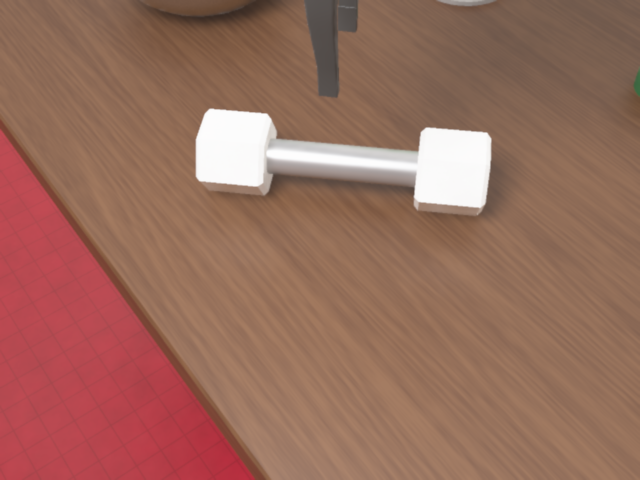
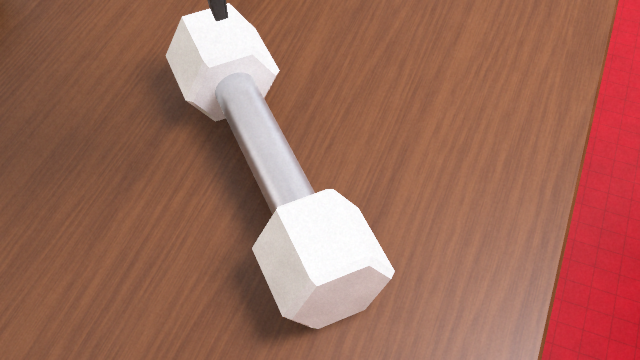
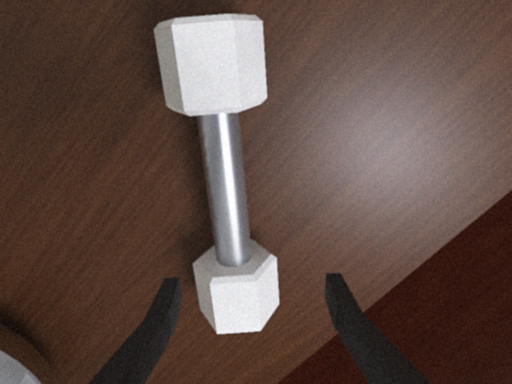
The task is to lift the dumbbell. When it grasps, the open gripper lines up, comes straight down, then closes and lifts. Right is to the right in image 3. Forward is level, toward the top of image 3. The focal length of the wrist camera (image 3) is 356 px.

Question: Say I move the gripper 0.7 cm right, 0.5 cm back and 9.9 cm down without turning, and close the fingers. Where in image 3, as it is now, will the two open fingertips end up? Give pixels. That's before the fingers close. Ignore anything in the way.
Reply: (219, 196) and (303, 194)

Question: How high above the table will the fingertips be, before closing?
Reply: 2.4 cm

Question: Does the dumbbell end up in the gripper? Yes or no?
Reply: No
